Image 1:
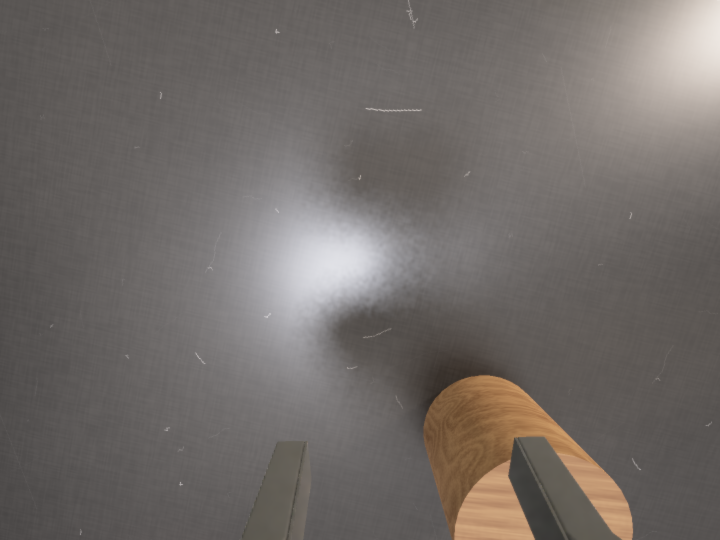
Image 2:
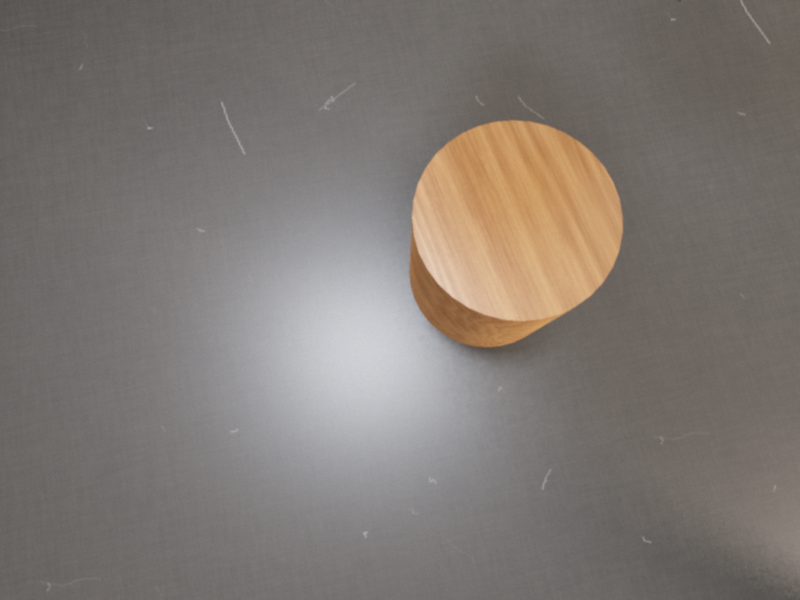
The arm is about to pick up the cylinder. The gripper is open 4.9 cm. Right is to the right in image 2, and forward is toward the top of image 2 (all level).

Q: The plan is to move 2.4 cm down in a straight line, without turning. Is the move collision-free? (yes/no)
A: yes
